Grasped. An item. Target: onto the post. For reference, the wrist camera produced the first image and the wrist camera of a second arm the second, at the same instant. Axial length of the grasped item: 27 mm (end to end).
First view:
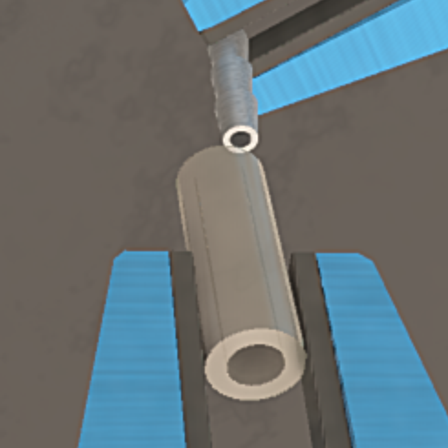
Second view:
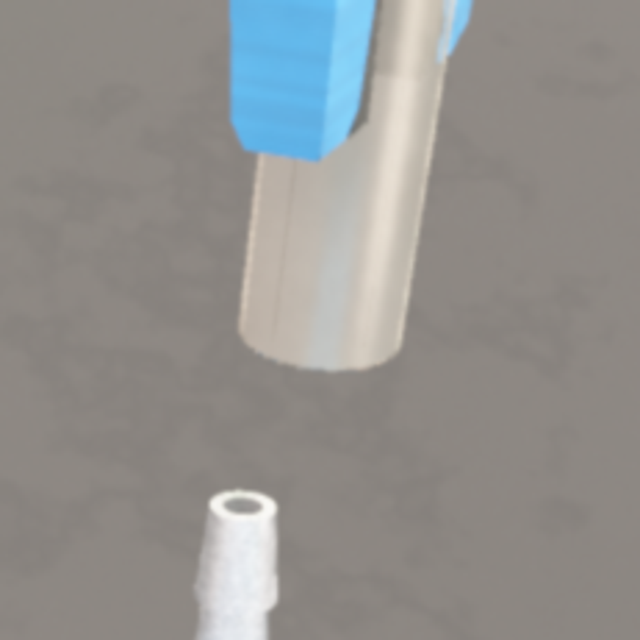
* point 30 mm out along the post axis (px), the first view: (268, 338)
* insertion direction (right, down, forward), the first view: [0.01, -0.70, 0.72]
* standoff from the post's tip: 10 mm
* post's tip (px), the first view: (240, 139)
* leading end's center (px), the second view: (318, 339)

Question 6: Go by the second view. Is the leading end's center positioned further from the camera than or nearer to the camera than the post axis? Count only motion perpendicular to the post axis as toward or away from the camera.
further

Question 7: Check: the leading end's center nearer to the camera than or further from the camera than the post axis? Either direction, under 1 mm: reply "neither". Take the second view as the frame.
further
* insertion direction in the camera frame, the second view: [0.00, 0.85, 0.52]
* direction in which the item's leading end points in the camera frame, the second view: [-0.03, 0.82, 0.56]

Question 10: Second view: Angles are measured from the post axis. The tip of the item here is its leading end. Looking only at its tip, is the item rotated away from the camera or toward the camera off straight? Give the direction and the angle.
Away from the camera, 3°

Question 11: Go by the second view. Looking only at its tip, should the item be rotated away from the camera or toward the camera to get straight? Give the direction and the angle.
Toward the camera, 3°

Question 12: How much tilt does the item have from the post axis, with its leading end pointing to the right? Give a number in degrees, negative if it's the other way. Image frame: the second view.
-2

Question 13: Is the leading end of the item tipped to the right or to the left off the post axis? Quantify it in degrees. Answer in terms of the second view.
2° left
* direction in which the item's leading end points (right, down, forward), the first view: [-0.03, -0.66, 0.75]
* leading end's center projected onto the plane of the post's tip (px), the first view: (212, 120)
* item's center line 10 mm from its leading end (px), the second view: (342, 169)
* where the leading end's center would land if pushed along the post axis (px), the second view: (303, 493)
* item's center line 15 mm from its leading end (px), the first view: (238, 274)
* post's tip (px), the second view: (242, 506)
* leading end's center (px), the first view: (219, 178)

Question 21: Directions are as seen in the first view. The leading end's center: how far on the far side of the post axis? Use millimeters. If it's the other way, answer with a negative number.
-3

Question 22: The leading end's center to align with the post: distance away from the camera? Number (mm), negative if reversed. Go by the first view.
3
